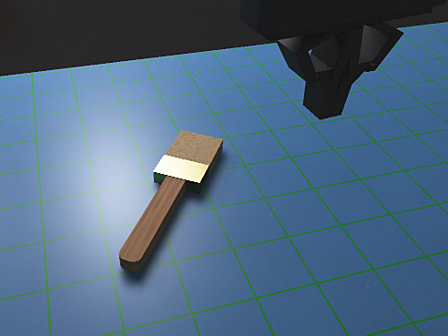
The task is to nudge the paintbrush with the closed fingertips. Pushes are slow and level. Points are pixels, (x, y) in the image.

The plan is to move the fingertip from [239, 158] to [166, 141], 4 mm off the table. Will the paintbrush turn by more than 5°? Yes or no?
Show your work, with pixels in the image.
In the image, it goes mostly left.
The center of mass is at [176, 181].
The push's line passes above the center of mass.
Pushing left, above the center of mass, turns it counterclockwise.
Answer: Yes
